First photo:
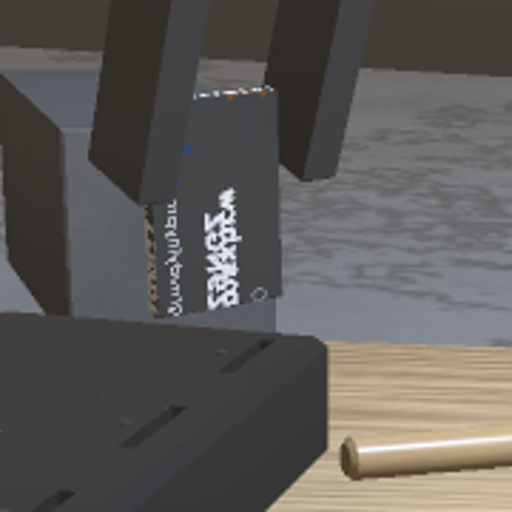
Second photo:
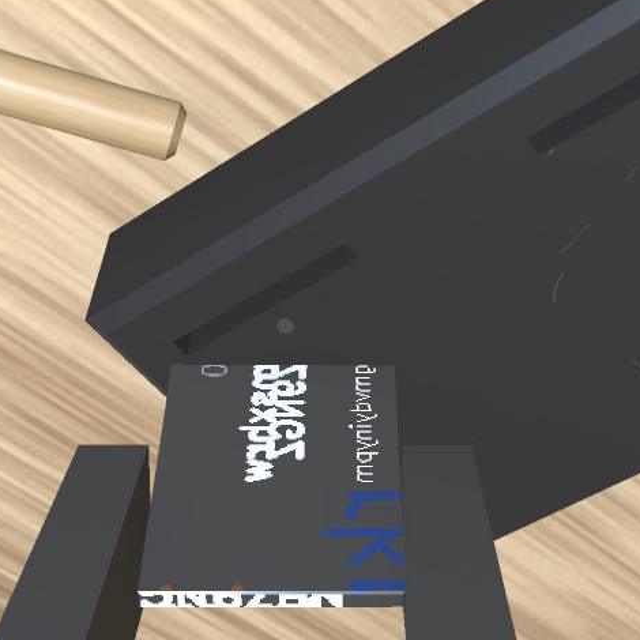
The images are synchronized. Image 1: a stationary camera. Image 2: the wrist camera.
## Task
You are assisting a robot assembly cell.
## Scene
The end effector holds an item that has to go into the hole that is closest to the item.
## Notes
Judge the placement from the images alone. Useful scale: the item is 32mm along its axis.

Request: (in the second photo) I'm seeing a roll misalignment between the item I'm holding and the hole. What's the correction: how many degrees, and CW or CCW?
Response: 37° CCW
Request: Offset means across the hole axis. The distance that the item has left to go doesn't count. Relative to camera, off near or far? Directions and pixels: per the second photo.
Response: Far
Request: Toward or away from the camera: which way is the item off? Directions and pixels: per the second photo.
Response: Away from the camera
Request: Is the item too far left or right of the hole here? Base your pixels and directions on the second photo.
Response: right
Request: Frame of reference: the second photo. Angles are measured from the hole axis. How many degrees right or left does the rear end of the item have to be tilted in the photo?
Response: 2° left.
